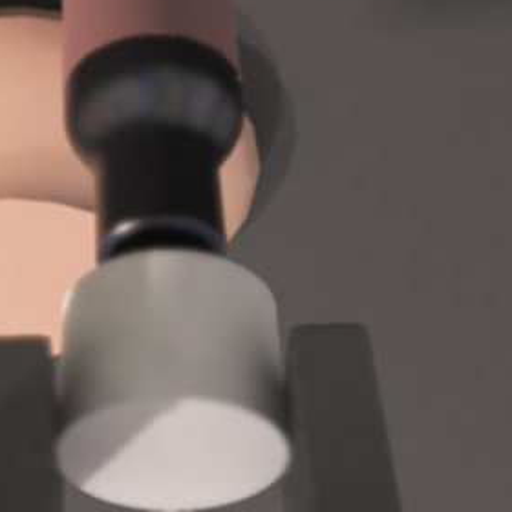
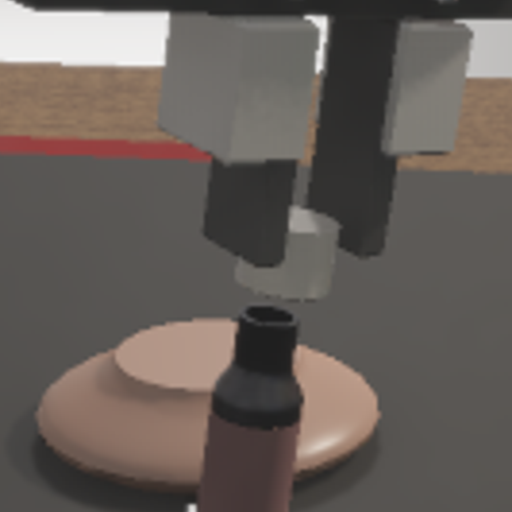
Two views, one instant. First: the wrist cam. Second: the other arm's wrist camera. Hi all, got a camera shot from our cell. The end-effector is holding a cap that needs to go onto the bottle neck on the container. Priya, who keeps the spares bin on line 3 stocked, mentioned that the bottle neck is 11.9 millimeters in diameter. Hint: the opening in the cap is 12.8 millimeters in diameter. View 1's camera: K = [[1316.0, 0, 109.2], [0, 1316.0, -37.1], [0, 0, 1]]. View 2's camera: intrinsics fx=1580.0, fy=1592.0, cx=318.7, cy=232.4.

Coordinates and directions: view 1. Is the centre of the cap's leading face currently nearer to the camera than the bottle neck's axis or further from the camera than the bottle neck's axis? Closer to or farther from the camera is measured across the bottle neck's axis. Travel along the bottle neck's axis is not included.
Nearer
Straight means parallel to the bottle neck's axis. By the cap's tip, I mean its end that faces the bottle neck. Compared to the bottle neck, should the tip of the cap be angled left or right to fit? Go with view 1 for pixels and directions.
Left.
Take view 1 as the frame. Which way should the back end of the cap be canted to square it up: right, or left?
It should be canted right.
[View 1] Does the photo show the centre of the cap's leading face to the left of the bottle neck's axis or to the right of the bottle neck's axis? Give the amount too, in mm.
0.3 mm right
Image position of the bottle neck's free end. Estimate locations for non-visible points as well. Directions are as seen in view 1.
(161, 259)
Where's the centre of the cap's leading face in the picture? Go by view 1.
(168, 310)
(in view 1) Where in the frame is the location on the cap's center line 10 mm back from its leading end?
(170, 421)
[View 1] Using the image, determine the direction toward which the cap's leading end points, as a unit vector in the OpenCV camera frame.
[0.02, -0.68, 0.73]
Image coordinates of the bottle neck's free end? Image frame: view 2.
(269, 314)
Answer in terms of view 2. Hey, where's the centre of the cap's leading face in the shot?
(282, 285)
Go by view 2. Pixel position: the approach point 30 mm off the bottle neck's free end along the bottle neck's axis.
(290, 163)
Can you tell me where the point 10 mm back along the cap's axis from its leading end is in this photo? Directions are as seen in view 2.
(290, 234)
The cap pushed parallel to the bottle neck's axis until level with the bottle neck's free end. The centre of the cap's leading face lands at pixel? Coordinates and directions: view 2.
(277, 320)
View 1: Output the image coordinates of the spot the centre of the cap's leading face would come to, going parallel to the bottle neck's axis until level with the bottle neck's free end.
(164, 239)
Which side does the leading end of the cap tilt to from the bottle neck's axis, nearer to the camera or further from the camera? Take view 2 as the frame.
Nearer
